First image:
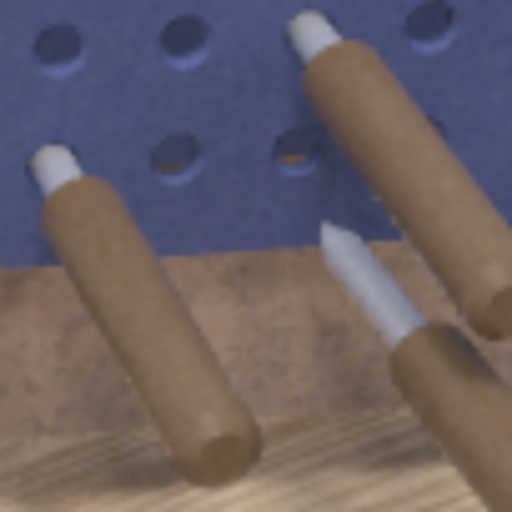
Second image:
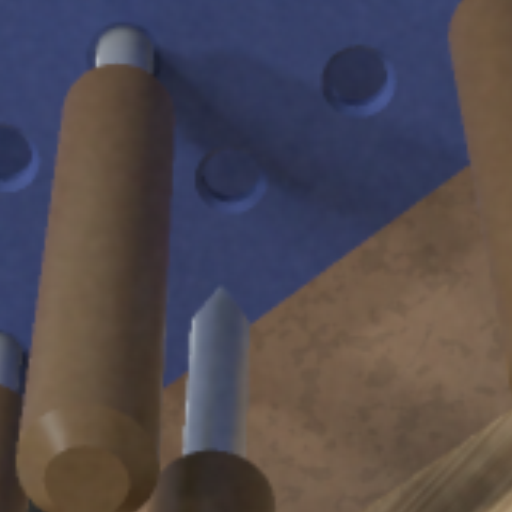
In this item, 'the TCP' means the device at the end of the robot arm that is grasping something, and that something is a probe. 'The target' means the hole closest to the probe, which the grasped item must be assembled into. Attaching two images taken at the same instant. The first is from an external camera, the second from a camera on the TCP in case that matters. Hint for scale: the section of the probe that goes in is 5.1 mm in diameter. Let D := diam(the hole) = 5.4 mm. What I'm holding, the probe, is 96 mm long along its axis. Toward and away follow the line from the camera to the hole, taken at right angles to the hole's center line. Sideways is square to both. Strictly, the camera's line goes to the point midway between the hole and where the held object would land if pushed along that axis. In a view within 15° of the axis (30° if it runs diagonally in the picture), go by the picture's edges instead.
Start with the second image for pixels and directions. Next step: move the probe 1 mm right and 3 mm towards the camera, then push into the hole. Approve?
No. Tilt the probe's back end 2° away from the camera, pivoting on its tip. Then make that move, and guide it straight in.
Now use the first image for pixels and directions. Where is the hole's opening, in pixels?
(299,150)
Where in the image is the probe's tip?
(323,225)
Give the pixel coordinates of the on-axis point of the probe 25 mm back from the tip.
(393,315)
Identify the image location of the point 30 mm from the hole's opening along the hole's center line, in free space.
(378,263)
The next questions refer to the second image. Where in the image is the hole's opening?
(231,179)
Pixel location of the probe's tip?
(222,290)
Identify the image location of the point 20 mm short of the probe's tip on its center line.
(217,397)
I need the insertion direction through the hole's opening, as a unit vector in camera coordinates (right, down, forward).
[-0.02, -0.65, 0.76]
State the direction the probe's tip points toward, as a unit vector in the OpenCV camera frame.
[0.00, -0.62, 0.78]
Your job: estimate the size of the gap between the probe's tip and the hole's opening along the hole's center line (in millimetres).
17 mm
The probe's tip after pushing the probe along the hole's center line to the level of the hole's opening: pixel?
(222,205)
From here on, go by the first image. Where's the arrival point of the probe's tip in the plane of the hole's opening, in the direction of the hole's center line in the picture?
(280,163)
